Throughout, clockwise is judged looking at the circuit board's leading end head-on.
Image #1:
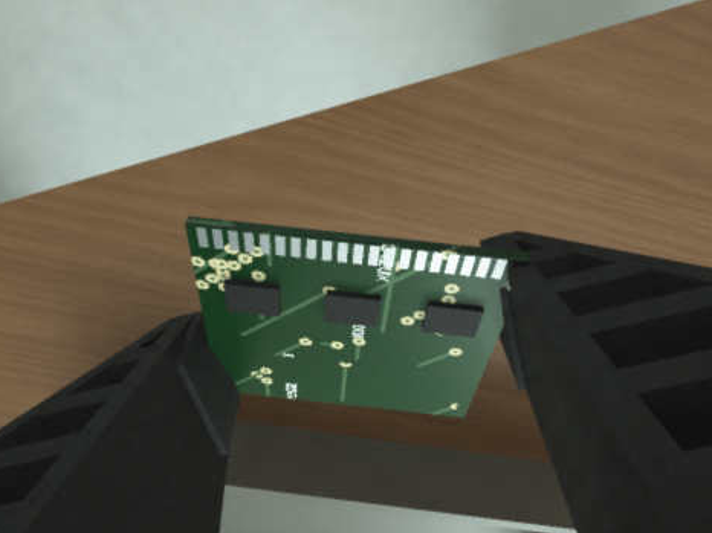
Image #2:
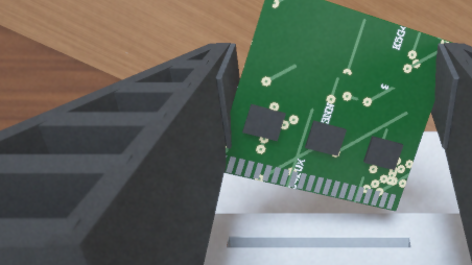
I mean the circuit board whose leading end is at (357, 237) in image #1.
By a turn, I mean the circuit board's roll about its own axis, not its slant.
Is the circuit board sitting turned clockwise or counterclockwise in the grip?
Clockwise
